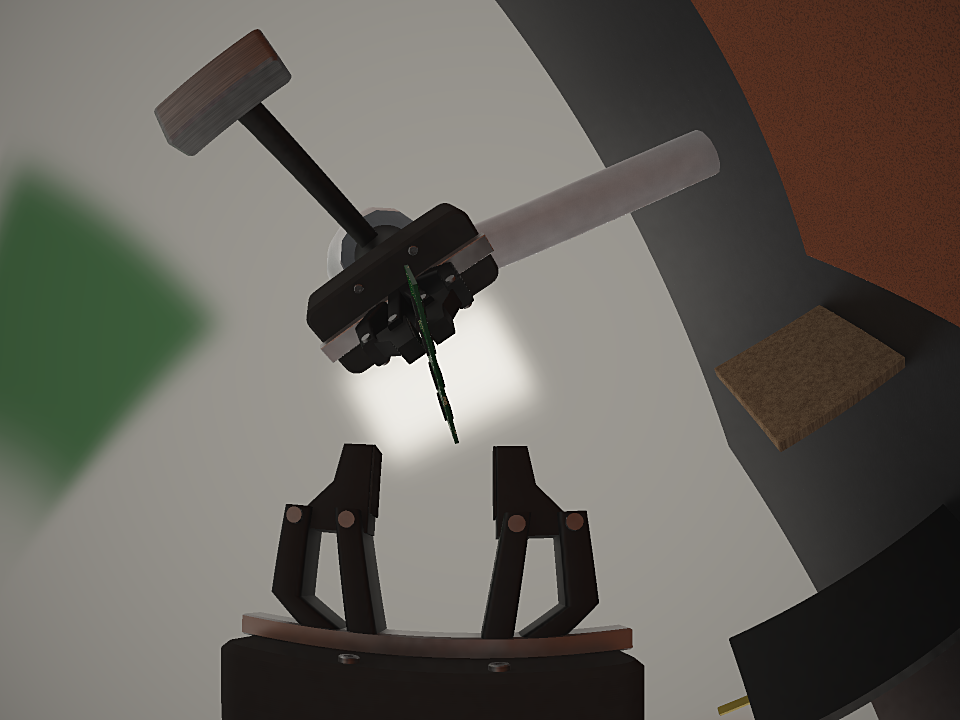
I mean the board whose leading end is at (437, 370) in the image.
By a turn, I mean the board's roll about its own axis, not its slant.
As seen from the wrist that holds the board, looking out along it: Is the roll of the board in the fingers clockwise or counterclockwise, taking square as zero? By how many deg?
20° counterclockwise
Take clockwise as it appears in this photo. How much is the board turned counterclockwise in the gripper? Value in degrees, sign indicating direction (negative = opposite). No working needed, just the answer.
-20
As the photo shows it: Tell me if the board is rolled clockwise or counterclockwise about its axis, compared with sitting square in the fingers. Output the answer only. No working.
Clockwise
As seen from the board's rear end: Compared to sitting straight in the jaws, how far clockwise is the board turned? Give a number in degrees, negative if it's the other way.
-20
